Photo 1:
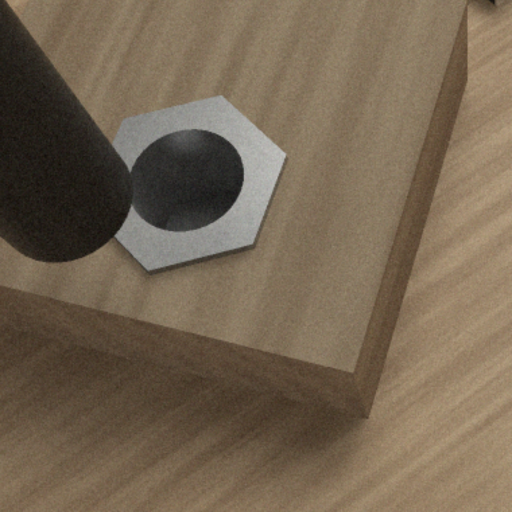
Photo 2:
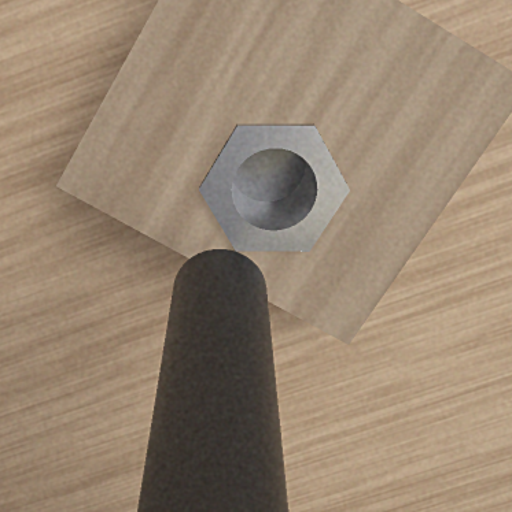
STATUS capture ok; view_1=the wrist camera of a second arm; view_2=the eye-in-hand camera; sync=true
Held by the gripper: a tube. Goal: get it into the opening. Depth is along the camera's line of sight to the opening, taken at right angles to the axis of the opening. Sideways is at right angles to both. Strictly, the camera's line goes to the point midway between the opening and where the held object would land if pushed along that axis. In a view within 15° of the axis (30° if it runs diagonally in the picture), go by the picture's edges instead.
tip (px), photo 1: (65, 199)
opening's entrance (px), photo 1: (186, 179)
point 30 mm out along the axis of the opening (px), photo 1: (117, 47)
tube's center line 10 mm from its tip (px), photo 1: (28, 159)
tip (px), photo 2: (219, 291)
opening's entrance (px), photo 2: (274, 190)
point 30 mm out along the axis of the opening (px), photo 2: (292, 249)
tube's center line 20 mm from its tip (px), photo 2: (217, 359)
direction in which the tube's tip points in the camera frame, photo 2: [0.03, -0.32, 0.95]
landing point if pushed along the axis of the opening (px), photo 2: (218, 246)
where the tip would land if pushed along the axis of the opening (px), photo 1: (121, 271)
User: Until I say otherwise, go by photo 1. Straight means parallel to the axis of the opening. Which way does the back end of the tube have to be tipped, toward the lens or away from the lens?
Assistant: Away from the lens
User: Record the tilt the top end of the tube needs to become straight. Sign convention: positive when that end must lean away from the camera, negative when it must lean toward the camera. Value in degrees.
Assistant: 2°
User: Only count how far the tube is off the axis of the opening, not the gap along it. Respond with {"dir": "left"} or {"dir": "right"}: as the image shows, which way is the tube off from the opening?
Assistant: {"dir": "left"}
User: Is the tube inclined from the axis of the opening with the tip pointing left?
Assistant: no
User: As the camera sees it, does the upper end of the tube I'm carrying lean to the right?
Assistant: No
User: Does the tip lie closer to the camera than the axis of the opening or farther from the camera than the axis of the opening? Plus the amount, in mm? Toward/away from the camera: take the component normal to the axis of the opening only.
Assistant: 6.9 mm closer
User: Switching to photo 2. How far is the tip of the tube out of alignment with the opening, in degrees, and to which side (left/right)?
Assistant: 2 degrees, right
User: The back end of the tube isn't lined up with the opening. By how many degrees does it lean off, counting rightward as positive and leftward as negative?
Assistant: -2°
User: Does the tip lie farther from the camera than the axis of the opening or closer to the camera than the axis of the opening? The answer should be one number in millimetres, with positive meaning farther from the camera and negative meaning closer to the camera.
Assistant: 9.1
